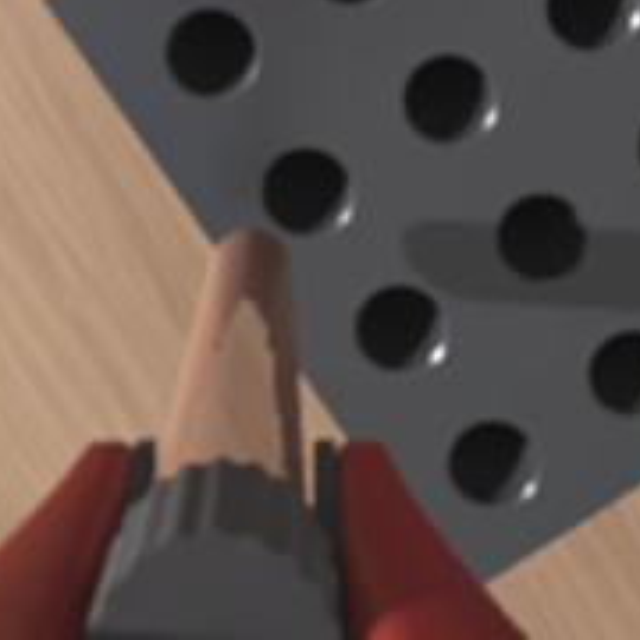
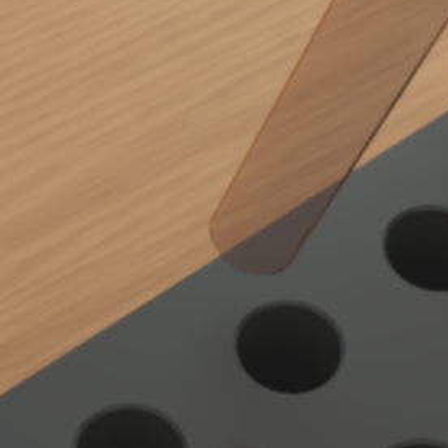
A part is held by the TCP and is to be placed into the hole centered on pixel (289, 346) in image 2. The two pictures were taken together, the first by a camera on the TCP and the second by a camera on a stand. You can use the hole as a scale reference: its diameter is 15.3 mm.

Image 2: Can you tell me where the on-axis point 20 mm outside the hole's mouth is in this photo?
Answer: [304, 269]
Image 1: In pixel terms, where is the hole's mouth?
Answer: [306, 193]
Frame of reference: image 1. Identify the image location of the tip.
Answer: [251, 271]
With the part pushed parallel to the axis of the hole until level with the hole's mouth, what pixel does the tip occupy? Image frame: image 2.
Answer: [243, 297]
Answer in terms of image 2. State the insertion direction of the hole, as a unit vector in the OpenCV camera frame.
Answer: [-0.01, 0.53, 0.85]
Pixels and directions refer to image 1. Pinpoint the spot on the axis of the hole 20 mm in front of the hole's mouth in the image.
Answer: [308, 252]
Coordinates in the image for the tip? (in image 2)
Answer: [251, 239]
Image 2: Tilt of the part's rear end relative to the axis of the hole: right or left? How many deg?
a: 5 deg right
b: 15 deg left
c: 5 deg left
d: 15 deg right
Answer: d
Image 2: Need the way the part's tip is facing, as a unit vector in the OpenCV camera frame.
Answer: [-0.27, 0.51, 0.82]
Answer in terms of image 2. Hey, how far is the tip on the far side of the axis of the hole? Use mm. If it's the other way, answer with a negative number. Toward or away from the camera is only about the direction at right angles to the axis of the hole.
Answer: 7
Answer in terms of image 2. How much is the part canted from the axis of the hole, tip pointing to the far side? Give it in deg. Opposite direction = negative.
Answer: -3
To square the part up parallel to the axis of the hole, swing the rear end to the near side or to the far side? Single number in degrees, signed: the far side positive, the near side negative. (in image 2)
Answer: -3
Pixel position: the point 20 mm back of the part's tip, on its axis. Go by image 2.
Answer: [303, 153]
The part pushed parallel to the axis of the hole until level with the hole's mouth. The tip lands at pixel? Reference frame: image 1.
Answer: [254, 225]
